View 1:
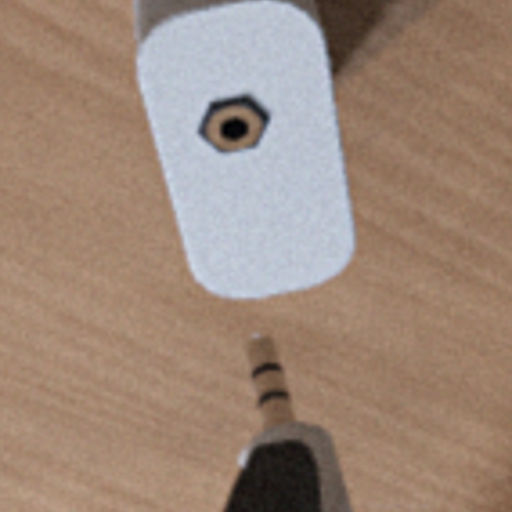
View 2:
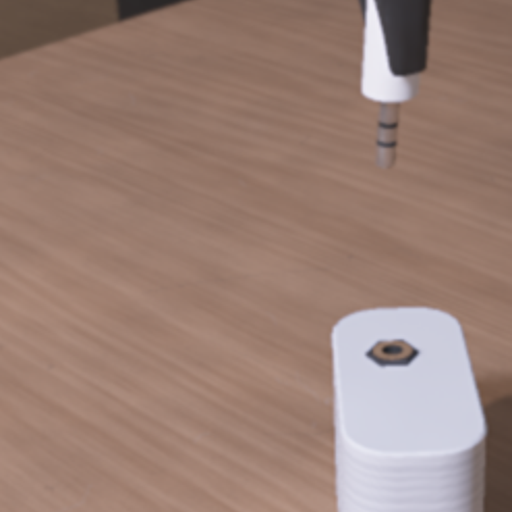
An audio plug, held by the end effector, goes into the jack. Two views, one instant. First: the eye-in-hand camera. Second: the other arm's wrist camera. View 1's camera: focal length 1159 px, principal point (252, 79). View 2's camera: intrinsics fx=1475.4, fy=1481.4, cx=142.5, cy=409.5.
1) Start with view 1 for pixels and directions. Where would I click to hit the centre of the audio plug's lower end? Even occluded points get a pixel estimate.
(259, 342)
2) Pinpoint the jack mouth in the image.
(234, 128)
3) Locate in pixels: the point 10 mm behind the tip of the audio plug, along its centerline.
(278, 418)
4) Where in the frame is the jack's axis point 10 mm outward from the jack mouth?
(242, 177)
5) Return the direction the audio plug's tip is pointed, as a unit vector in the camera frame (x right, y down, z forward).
[-0.19, -0.61, 0.77]
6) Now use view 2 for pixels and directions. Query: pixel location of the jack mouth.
(392, 350)
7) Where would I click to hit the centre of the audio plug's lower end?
(385, 165)
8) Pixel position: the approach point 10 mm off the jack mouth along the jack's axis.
(392, 303)
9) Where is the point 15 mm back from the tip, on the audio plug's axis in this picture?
(390, 85)
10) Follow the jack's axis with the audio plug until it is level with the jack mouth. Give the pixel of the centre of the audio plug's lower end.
(386, 350)
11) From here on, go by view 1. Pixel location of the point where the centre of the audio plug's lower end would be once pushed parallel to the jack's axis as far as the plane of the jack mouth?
(225, 130)
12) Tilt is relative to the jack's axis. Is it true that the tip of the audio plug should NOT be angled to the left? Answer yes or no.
yes
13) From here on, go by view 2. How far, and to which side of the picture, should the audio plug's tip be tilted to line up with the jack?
4.1° to the right
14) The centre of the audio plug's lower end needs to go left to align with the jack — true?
no
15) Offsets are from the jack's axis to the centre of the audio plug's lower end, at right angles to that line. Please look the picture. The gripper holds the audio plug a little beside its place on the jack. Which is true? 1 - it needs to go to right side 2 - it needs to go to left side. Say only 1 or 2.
1
